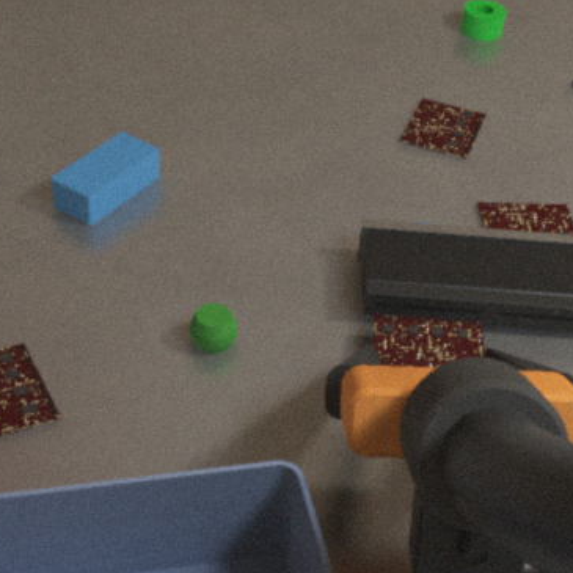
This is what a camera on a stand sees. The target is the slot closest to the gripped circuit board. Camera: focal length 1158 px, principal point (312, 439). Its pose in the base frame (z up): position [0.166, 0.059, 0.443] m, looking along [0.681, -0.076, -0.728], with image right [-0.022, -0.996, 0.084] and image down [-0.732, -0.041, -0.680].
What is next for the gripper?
Tilt the gripped circuit board's tail end 4° farther from the camera, pivoting on its leading end. Shift the gripped circuit board 1 mm right and 2 mm farther from the camera. Then guide it straight in.
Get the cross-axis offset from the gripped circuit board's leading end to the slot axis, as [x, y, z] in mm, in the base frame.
[-0.1, -1.7, -1.6]
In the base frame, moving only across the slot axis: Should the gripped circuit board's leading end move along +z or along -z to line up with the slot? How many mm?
-z, 2 mm
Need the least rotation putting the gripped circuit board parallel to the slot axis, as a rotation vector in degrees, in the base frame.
[0, -4, 2]
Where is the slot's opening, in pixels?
(428, 308)
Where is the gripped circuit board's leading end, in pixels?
(427, 318)
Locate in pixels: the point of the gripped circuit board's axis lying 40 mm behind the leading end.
(430, 363)
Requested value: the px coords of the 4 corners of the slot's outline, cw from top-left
(375, 302), (483, 310), (482, 314), (374, 306)
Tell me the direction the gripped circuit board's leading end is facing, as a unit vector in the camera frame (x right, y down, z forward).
[0.04, -0.68, 0.73]
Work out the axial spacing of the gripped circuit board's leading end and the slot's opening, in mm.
11 mm
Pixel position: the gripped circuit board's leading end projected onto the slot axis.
(429, 320)
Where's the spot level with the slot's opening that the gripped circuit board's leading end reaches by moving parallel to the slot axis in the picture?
(426, 306)
